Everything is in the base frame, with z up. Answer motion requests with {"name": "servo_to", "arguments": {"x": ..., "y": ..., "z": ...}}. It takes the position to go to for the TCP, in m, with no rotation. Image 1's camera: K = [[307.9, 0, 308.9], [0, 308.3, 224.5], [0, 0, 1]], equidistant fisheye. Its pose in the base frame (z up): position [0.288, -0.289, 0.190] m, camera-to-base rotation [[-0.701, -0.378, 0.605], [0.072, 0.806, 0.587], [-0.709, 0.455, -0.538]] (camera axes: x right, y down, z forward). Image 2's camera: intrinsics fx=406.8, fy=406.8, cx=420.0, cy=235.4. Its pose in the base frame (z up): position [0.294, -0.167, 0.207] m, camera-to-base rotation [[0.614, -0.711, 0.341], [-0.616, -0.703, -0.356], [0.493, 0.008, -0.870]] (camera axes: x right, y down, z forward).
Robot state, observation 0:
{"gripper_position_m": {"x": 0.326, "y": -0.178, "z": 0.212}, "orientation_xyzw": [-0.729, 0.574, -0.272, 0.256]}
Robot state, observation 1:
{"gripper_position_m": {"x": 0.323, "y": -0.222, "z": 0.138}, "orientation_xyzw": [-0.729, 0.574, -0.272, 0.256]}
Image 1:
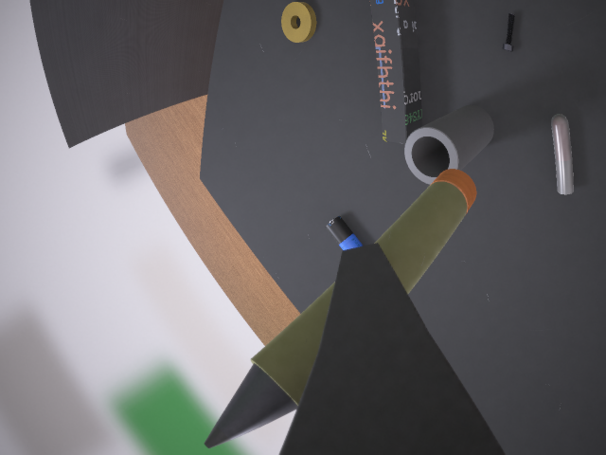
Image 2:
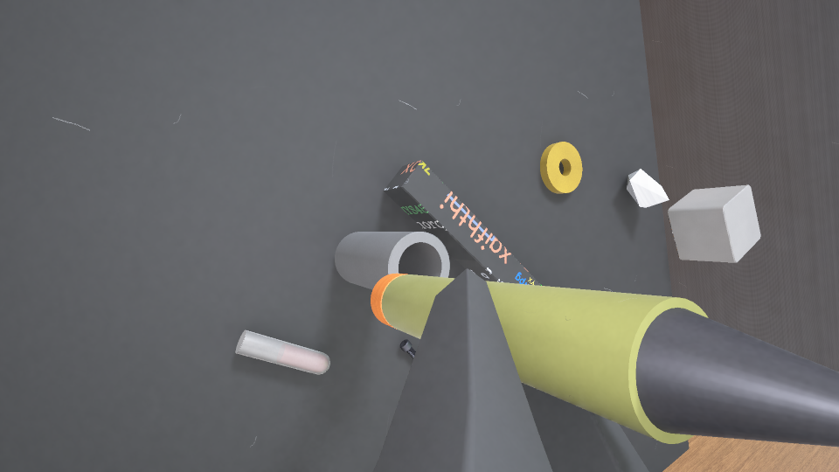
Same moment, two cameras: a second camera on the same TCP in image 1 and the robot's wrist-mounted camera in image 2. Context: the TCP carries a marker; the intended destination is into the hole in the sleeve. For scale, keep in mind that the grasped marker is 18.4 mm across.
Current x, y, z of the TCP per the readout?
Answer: {"x": 0.323, "y": -0.222, "z": 0.138}

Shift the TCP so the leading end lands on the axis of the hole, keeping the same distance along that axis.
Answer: {"name": "servo_to", "arguments": {"x": 0.342, "y": -0.227, "z": 0.138}}

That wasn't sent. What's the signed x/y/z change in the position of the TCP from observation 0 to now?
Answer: {"x": -0.003, "y": -0.044, "z": -0.074}
